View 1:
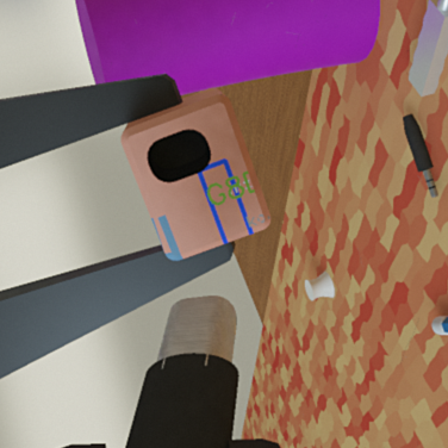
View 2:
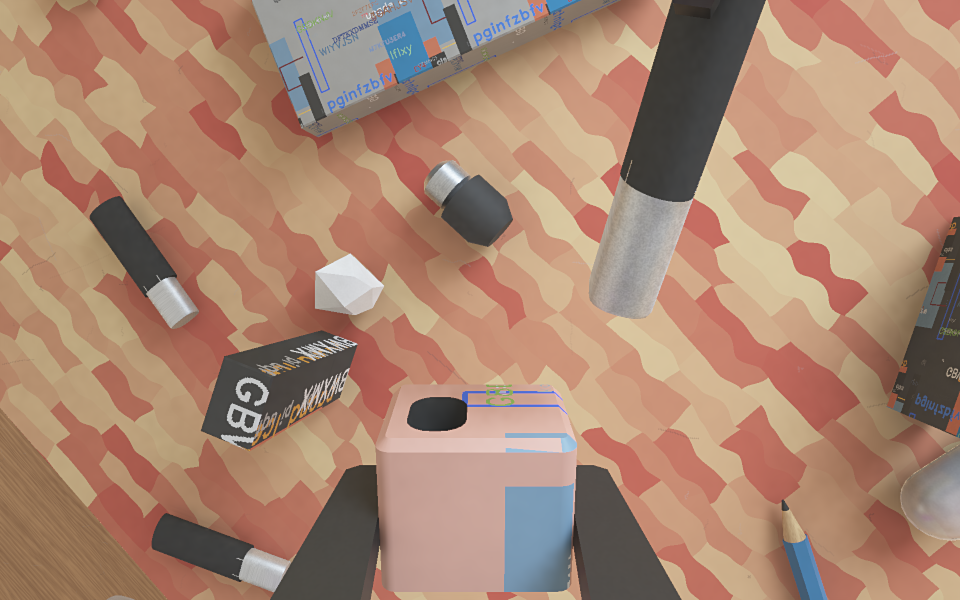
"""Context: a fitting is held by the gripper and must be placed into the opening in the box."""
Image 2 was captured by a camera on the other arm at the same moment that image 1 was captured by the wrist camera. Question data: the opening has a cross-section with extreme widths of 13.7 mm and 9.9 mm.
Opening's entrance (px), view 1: x=179, y=156
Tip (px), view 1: x=203, y=315
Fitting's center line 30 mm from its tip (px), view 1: x=182, y=424
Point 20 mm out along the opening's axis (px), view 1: x=180, y=172
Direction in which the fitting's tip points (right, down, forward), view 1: [0.13, -0.50, 0.86]
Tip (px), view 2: x=618, y=297
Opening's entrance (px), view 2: x=437, y=412
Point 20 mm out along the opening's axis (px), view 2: x=435, y=298
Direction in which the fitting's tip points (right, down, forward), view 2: [-0.18, 0.87, 0.46]
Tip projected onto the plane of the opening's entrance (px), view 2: x=610, y=428
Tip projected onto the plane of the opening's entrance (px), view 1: x=199, y=281
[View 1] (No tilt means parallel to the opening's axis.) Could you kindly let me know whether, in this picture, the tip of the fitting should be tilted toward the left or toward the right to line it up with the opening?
The tip should be tilted toward the left.
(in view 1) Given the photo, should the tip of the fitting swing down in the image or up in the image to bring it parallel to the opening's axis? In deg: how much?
Down, 15 degrees
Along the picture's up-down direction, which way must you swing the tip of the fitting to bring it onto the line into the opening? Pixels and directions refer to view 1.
Downward
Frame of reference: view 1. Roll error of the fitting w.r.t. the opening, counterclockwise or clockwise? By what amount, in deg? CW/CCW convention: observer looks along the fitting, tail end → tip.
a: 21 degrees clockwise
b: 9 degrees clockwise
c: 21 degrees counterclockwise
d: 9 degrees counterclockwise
b
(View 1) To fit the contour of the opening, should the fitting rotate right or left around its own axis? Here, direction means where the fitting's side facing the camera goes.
Left
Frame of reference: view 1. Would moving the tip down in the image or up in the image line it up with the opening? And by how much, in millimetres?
Up, 28.3 mm
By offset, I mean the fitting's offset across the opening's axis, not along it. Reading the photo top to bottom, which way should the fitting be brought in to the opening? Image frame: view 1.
Toward the top
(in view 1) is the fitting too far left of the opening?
no
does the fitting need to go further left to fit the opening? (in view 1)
yes
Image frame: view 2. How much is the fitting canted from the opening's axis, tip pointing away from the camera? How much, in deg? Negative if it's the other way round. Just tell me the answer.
+13
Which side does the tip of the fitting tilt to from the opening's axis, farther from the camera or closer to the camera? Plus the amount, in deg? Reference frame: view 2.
Farther, 13 degrees
